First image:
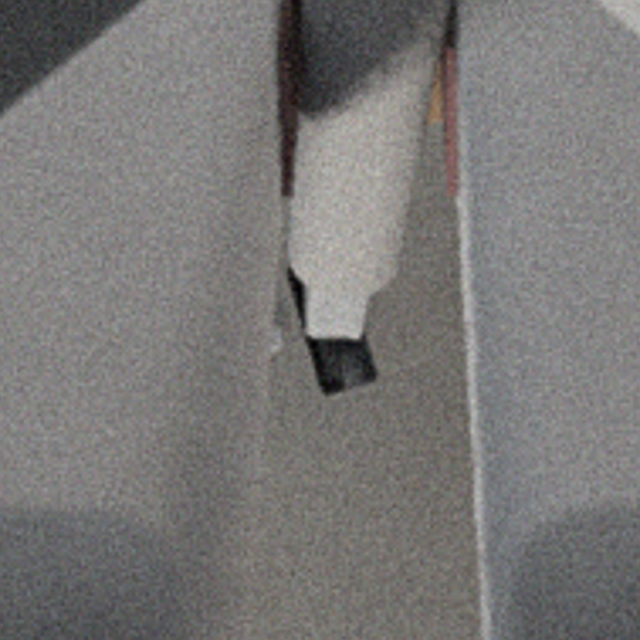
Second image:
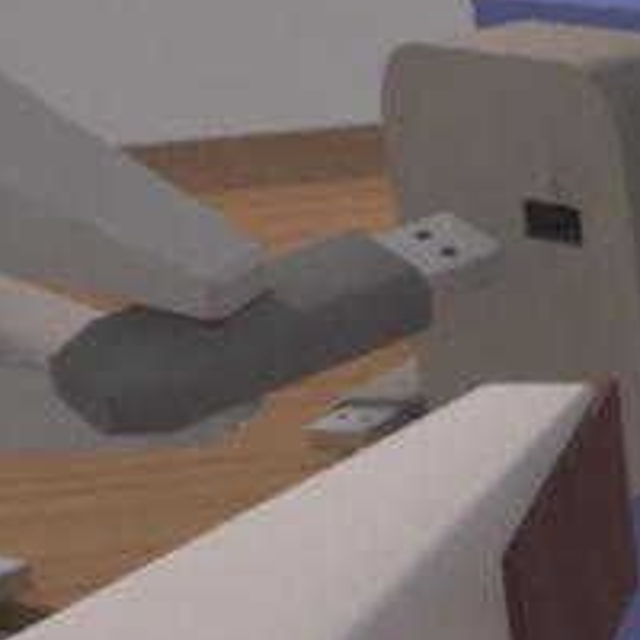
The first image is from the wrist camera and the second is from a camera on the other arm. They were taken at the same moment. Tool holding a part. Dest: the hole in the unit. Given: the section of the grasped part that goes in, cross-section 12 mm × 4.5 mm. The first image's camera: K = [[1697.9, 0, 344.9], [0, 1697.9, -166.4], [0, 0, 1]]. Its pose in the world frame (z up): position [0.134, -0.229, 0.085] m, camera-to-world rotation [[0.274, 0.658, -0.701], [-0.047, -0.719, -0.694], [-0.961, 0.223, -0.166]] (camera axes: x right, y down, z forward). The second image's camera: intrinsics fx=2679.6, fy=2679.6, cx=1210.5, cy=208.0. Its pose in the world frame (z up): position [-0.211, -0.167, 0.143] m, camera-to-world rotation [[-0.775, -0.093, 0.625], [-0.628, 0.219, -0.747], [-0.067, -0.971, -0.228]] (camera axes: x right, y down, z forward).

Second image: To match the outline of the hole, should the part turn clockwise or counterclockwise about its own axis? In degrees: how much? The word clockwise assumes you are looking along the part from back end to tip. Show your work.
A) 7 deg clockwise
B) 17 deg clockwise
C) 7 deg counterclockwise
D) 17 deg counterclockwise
Across its tip, its midline runs from (476, 228) to (478, 260)
Matched to the hole, that would run from (473, 226) to (481, 261)
So it's rolled about 17° clockwise
Final answer: D
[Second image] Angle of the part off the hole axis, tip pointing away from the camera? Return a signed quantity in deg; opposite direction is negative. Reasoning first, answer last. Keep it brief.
If it were straight, the part would be seen about 60° from end-on
It's seen about 62° from end-on
Its back end leans 62 - 60 = 2° away from the camera, so its tip points towards the camera
Final answer: -2
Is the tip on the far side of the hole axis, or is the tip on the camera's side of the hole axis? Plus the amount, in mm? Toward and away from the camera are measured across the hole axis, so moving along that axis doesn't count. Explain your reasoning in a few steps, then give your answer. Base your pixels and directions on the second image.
The second image: tip at (477, 244), hole at (553, 223)
The first image: tip at (334, 271), hole at (331, 322)
Let g be the gap along the axis, d the offset away from the second image's camera, and s the offset downward in the second image
s ≈ 0.3 mm
In the second image it looks 9.2 mm out along the axis: 0.85 g + 0.52 d = 9.2
In the first image it looks 4.0 mm out along the axis: 0.44 g - 0.81 d + 0.39 s = 4.0
Solving: g = 10.3 mm, d = 0.8 mm
Final answer: 0.8 mm to the far side
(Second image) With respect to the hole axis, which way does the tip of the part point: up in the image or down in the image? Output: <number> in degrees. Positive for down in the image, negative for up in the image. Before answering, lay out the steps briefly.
Tip at (477, 244)
50 mm back along its center line: (84, 394)
If it were straight, that would be at (73, 347)
The difference has a component of 48.3 px down in the image
At about 9.28 px/mm, that's 48.3 / 9.28 = 5.2 mm
Its back end leans asin(5.2 / 50) = 6° that way, so its tip points up in the image
Final answer: -6
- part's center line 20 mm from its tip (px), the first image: (353, 133)
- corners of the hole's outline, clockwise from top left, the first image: (284, 267), (339, 252), (379, 380), (322, 397)
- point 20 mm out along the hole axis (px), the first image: (322, 205)
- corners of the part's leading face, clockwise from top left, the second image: (447, 209), (506, 247), (508, 279), (449, 241)
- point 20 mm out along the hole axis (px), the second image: (408, 259)
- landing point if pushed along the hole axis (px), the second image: (550, 226)
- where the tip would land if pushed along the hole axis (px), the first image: (338, 328)
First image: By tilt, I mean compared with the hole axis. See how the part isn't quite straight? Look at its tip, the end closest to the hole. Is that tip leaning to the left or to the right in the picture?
Left
